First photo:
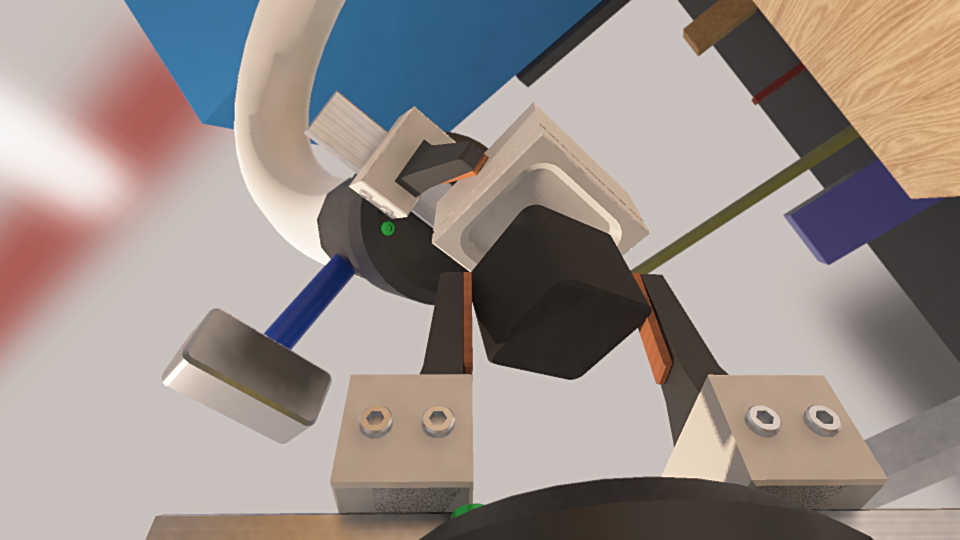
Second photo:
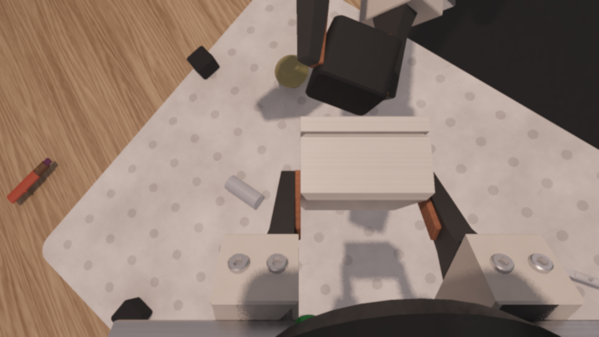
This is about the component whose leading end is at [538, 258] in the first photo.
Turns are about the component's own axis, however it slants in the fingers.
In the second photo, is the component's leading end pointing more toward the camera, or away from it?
Toward

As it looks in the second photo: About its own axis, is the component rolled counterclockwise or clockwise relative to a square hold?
Counterclockwise
